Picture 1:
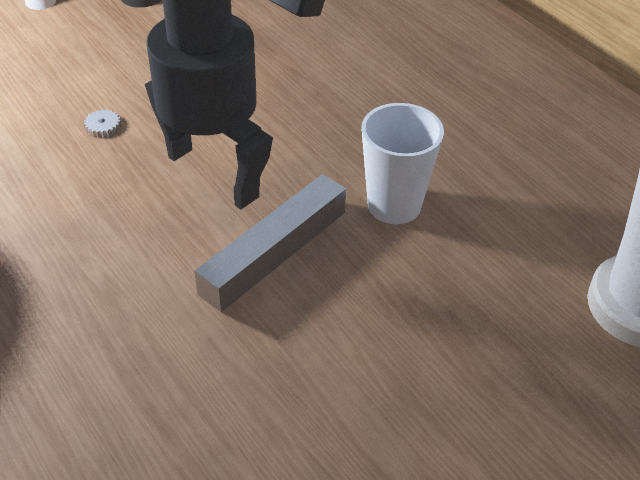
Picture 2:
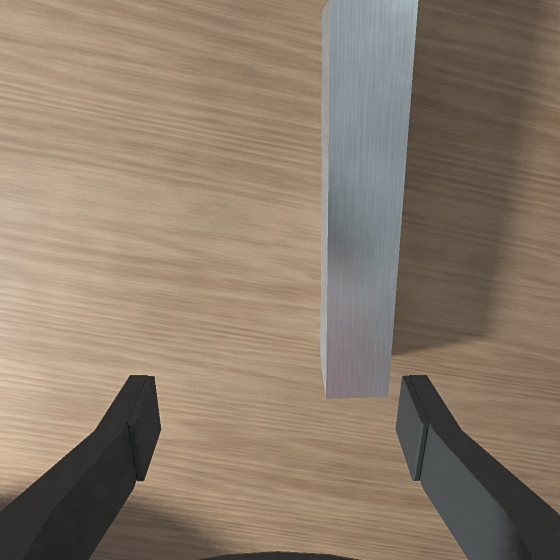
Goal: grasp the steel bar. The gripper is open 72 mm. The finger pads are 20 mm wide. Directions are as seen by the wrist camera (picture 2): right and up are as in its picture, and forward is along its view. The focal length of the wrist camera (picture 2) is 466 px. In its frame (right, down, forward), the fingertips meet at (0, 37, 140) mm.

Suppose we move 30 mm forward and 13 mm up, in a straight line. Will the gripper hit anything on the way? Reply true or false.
false

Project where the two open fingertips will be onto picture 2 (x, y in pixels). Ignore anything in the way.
(179, 345) and (377, 345)

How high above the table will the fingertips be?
59 mm

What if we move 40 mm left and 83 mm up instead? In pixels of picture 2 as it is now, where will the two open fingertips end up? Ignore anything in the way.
(26, 125) and (266, 125)

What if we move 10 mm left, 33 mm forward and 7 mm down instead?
(154, 397) and (349, 397)
